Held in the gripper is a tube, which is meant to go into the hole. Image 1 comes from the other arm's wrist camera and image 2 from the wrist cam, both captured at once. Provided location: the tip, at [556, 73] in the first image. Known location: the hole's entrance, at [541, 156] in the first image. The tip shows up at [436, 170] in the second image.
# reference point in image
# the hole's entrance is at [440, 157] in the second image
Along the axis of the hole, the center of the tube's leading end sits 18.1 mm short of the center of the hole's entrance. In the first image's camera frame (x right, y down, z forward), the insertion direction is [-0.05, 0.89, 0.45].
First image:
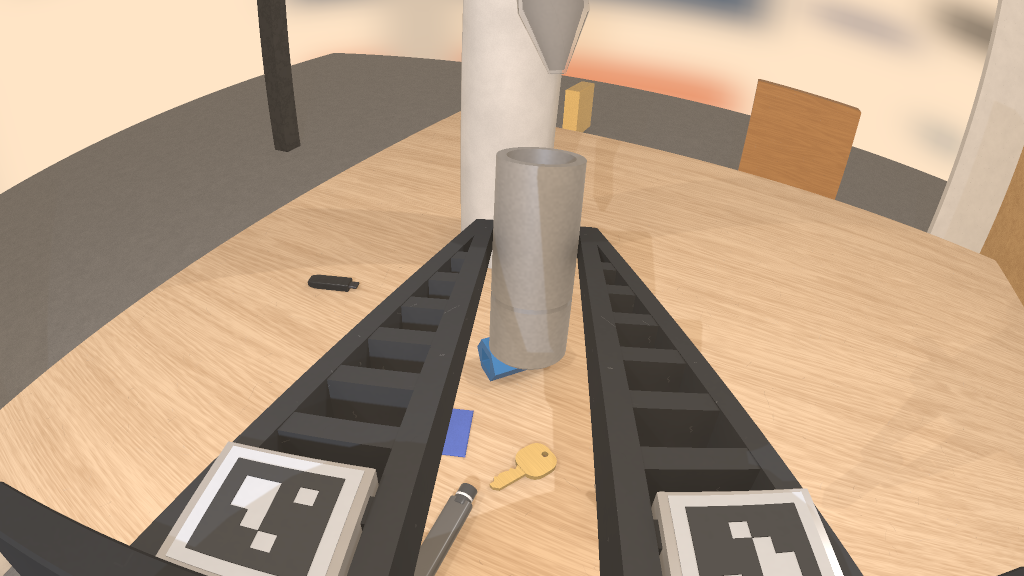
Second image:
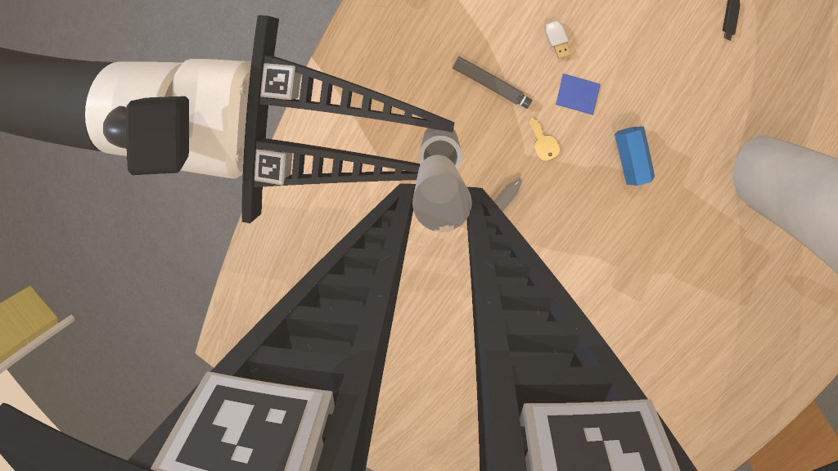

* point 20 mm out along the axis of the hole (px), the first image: [547, 63]
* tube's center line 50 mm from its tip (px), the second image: [440, 190]
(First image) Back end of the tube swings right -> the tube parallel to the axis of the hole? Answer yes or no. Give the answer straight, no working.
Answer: yes
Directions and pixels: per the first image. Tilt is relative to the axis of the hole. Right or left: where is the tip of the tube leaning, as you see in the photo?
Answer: right
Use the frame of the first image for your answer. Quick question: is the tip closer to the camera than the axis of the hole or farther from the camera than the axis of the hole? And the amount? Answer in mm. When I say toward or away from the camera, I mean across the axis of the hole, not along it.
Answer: closer, 1.1 mm
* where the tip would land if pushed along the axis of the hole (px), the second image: [437, 160]
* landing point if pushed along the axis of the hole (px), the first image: [550, 157]
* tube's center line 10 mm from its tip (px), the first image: [554, 26]
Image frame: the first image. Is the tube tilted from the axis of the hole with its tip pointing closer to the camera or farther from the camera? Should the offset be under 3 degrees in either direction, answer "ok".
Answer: ok
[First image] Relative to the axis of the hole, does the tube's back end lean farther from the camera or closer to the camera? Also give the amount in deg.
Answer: 0 degrees
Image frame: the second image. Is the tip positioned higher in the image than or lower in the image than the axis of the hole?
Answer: lower
